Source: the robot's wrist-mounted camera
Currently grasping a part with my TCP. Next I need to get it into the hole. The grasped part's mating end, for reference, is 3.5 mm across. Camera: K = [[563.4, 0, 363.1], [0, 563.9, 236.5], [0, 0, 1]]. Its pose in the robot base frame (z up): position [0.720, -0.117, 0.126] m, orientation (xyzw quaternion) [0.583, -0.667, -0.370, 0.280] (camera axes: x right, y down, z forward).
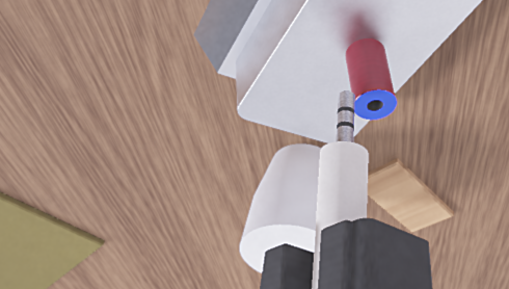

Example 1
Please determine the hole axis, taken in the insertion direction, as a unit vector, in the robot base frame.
[0.16, 0.17, -0.97]

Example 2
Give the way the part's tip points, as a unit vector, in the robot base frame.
[0.24, -0.01, -0.97]

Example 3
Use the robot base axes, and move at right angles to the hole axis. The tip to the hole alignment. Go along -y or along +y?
-y

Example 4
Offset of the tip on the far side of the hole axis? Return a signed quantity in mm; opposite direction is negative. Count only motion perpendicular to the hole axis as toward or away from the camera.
-6

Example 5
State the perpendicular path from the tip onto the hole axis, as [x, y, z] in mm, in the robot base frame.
[-5.7, -5.0, -1.8]

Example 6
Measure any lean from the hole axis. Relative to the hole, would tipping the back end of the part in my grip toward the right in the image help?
Yes

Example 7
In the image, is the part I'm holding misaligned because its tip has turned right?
Yes

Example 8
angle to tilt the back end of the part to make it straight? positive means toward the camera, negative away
+5°

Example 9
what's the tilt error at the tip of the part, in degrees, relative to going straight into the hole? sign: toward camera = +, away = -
+5°

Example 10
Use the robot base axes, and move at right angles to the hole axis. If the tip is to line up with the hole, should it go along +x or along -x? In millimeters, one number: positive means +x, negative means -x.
-6

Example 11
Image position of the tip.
x=346, y=93

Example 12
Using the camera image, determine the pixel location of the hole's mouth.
x=375, y=105

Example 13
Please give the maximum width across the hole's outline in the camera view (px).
17

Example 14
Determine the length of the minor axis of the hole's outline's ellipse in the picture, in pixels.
11

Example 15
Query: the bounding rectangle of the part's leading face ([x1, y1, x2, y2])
[340, 90, 352, 97]

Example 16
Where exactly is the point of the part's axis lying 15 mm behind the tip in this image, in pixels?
x=344, y=158

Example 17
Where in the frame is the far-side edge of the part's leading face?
x=347, y=97

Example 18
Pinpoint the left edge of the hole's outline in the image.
x=366, y=106

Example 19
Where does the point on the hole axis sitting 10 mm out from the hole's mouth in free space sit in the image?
x=382, y=142

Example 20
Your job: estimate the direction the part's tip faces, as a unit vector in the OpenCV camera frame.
[0.03, -0.93, 0.36]

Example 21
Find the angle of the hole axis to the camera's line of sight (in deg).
50

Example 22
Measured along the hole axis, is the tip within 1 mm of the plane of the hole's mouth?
yes

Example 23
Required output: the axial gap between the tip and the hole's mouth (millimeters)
0

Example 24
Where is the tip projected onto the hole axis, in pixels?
x=375, y=106

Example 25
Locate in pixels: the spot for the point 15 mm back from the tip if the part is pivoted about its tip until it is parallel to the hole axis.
x=356, y=153

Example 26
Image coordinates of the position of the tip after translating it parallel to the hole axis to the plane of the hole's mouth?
x=346, y=92

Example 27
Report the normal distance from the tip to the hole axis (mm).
8
